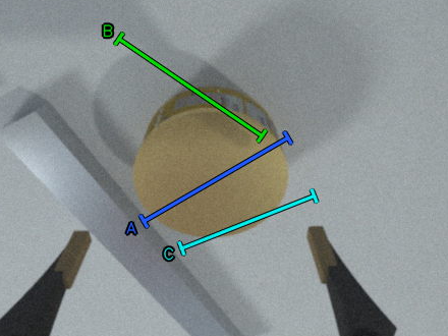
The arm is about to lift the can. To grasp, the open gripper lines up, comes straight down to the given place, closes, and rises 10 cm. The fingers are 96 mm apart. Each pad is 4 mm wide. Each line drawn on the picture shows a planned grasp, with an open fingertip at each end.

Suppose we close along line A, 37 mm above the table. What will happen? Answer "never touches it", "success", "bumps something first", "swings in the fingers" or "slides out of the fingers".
never touches it
